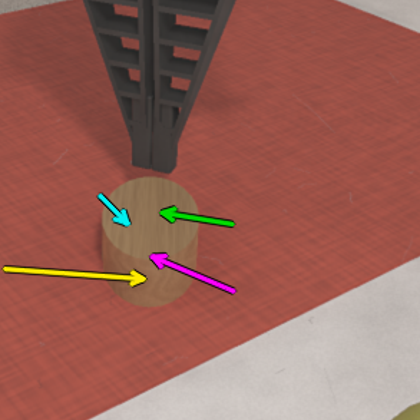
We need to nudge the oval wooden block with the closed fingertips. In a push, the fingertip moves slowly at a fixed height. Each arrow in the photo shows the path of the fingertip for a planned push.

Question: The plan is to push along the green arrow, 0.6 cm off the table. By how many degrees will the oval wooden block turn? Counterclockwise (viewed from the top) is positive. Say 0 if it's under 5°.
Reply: 25
